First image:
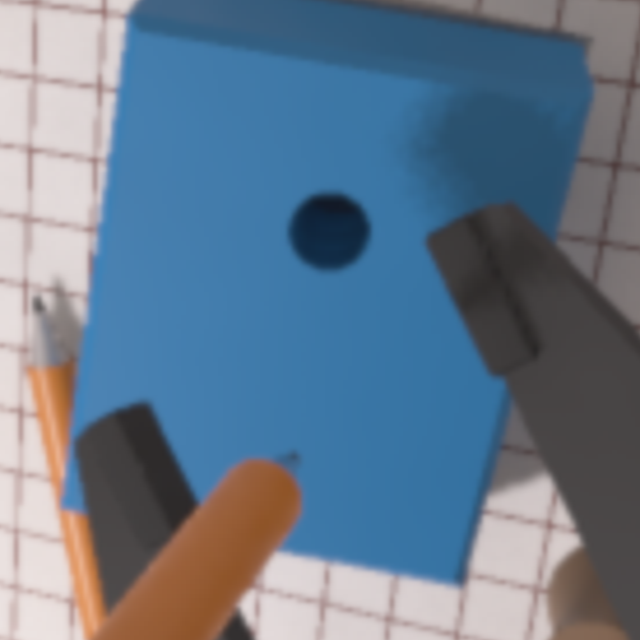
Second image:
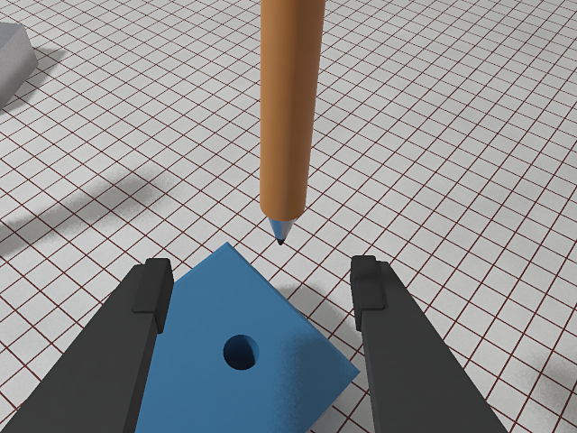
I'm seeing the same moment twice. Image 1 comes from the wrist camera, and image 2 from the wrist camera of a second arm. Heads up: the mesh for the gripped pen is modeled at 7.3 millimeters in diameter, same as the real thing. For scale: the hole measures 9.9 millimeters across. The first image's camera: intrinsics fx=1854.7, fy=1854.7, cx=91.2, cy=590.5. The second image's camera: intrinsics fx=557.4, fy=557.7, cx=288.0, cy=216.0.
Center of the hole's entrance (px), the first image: (329, 231)
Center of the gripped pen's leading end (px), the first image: (294, 455)
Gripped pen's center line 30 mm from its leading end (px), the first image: (188, 593)
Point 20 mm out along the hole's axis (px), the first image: (318, 286)
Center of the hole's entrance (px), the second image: (241, 352)
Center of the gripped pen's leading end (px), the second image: (280, 243)
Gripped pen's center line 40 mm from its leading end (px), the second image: (291, 38)
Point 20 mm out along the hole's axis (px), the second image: (250, 325)
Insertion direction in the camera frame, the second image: [-0.18, 0.52, 0.84]
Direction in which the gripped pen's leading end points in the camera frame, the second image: [-0.04, 0.64, 0.76]
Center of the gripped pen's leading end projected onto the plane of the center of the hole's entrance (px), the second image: (241, 356)
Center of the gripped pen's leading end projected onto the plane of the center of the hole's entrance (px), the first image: (335, 240)
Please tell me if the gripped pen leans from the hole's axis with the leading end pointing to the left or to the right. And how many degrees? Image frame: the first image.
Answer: Right, 11.3 degrees
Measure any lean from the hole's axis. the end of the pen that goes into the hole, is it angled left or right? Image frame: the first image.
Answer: right
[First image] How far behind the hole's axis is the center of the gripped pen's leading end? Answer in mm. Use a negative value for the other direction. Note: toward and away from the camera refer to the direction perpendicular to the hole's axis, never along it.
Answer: 0.8
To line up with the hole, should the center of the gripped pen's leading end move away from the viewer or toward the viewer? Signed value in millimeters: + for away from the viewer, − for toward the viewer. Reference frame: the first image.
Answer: -0.8
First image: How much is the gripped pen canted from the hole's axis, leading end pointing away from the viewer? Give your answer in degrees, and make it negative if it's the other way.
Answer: 0.7
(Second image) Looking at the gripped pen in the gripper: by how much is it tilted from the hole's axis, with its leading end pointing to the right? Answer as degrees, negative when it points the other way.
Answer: 9.7
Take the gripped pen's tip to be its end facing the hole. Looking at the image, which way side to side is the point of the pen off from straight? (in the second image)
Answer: Right
